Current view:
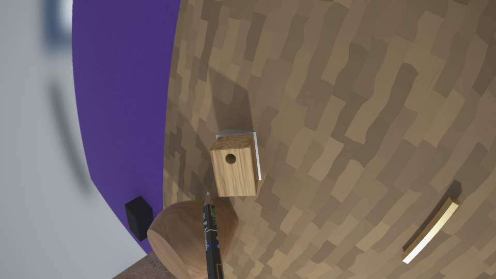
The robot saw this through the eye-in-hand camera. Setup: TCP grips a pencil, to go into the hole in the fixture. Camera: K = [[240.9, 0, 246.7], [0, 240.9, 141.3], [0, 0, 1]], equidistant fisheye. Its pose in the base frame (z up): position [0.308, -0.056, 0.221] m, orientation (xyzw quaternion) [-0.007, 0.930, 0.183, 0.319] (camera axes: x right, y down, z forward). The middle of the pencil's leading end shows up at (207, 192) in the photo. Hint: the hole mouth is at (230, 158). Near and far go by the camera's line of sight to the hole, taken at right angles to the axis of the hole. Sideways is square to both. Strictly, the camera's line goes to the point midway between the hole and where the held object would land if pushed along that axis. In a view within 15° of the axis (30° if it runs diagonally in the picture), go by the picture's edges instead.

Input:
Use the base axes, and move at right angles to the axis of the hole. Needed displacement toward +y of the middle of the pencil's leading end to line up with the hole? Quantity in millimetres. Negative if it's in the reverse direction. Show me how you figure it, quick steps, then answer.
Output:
Move to the right ≈ 6.0 mm, along [-0.75, 0.51, -0.43]
Move further from the camera ≈ -0.6 mm, along [0.43, 0.86, 0.26]
y: 6.0 × 0.51 + -0.6 × 0.86 = 2.5 mm
=> 2.5
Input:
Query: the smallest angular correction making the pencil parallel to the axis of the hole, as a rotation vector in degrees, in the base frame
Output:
[11, 16, 7]
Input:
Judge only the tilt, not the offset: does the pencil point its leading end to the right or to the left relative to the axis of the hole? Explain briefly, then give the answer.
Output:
Leading end at (207, 192)
50 mm back along its center line: (212, 242)
If it were straight, that would be at (188, 232)
The difference has a component of 26.2 px to the right
At about 1.53 px/mm, that's 26.2 / 1.53 = 17.1 mm
Its back end leans asin(17.1 / 50) = 20° that way, so its leading end points to the left
=> Left
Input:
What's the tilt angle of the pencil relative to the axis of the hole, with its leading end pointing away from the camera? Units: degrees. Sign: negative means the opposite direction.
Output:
-4
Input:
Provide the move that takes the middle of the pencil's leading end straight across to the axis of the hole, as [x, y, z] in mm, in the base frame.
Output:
[-4.7, 2.5, -2.7]
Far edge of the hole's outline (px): (228, 163)
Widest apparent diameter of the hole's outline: 11 px
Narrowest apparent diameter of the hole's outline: 10 px
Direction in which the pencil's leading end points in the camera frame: [-0.18, -0.52, 0.84]
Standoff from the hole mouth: 71.5 mm
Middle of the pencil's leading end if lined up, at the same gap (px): (214, 194)
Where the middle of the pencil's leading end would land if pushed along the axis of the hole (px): (225, 156)
